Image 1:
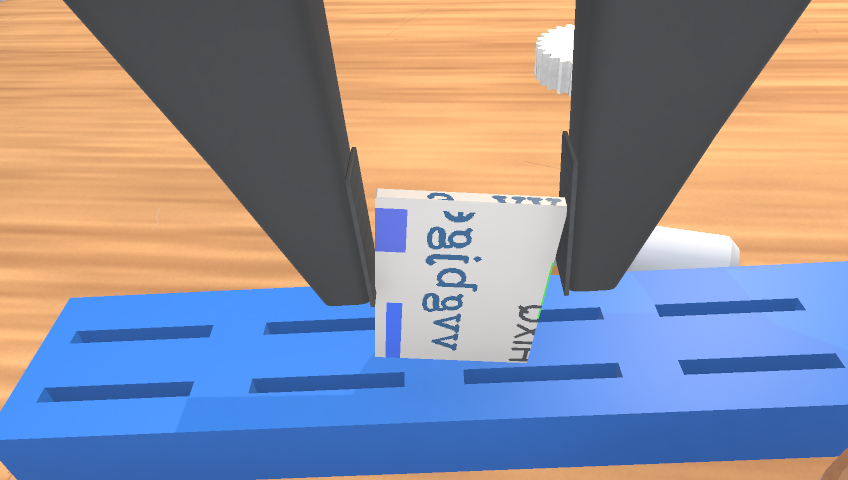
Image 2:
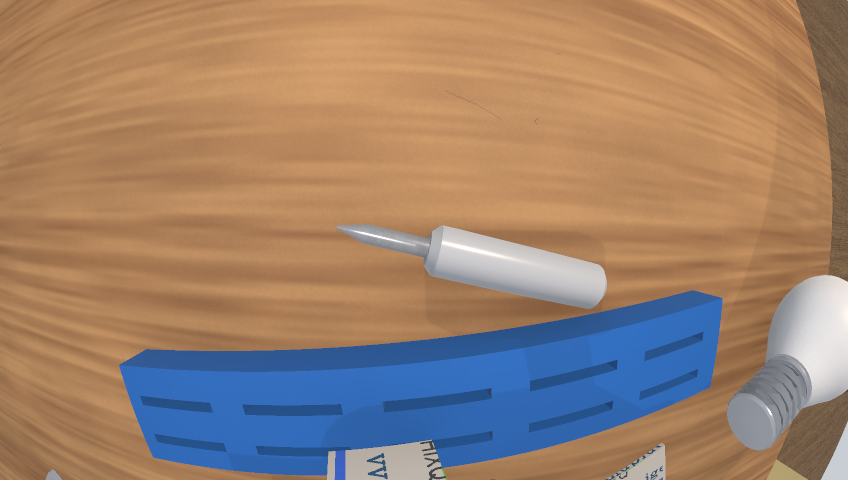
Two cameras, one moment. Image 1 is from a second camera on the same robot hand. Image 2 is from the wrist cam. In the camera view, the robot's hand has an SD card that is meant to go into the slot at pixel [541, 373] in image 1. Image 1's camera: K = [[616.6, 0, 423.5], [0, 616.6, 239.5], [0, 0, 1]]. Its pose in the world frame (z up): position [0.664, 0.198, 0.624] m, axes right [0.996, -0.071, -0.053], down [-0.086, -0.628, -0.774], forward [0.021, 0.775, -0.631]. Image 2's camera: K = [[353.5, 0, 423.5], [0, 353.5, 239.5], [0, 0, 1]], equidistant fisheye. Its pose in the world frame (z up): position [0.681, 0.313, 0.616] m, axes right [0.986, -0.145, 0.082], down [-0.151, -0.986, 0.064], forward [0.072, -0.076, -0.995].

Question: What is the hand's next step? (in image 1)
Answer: Swing the SD card's back end 6° left and 2° away from the camera, pivoting on its leading end. Shift the SD card 14.5 mm right. Then slide it straight in.
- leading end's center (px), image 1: x=450, y=355
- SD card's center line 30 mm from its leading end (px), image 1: x=470, y=209
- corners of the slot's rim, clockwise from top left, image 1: x=463, y=369, x=618, y=362, x=623, y=377, x=464, y=384
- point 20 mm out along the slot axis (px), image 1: x=551, y=281
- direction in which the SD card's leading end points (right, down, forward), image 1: [-0.05, 0.74, 0.67]
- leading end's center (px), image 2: x=380, y=449
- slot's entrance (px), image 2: x=441, y=443
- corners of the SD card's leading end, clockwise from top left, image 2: x=328, y=450, x=431, y=439, x=432, y=445, x=330, y=457
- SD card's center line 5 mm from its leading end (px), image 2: x=382, y=463
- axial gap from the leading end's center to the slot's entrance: 2.8 mm
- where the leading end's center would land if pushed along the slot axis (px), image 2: x=381, y=442
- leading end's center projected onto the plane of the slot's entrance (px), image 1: x=451, y=366

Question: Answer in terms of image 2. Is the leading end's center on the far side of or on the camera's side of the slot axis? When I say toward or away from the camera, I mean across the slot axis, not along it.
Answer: camera's side

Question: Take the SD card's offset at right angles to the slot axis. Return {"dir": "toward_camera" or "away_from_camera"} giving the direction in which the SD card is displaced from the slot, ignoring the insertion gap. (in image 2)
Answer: {"dir": "toward_camera"}
